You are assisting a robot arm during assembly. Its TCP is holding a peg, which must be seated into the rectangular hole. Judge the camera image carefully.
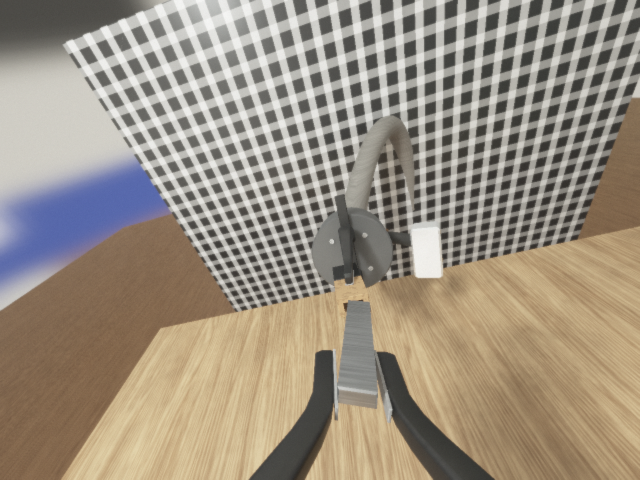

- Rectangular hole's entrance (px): (354, 305)
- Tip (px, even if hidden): (358, 305)
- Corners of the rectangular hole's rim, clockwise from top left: (343, 303), (363, 299), (365, 308), (345, 312)
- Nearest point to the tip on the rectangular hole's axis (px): (356, 314)
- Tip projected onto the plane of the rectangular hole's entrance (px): (356, 297)
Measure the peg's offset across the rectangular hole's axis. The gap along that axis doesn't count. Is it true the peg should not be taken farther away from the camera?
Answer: No
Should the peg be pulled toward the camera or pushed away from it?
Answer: pushed
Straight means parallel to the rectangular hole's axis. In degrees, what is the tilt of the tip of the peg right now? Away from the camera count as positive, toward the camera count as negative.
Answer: +7.7°
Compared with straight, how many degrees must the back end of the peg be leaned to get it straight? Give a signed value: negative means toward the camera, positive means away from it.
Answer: +7.7°
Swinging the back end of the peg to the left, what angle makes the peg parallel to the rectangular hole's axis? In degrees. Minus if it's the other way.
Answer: -7.3
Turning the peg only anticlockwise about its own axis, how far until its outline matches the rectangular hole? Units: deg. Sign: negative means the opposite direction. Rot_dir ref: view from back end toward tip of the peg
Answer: 13.3
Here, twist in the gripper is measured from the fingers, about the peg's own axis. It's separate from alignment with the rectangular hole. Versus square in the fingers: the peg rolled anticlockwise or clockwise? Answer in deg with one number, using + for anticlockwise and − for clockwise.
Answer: -0.5
